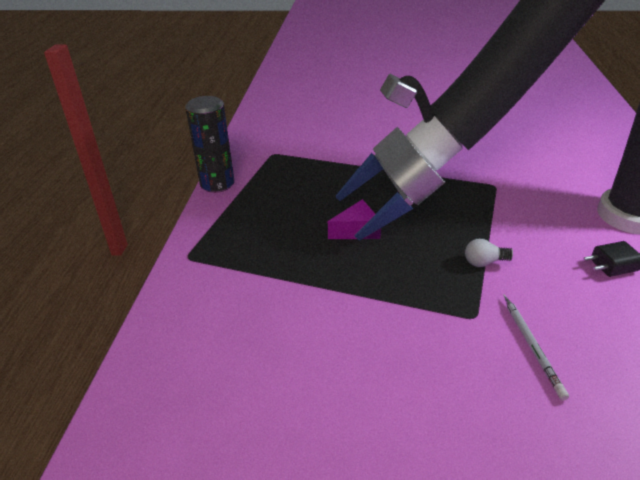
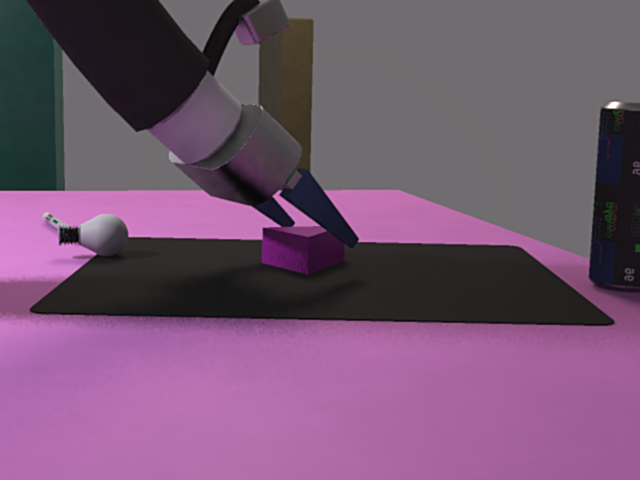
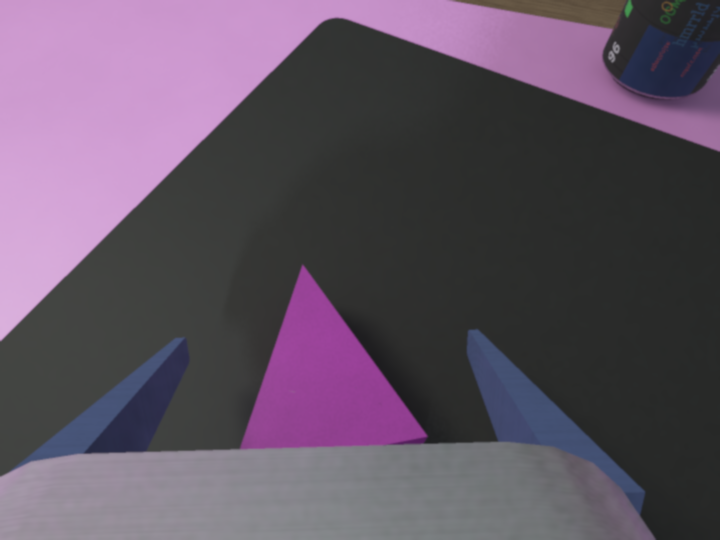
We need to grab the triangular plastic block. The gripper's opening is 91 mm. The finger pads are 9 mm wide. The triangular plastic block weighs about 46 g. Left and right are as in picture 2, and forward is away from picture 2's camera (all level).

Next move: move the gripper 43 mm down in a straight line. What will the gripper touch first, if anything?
The table
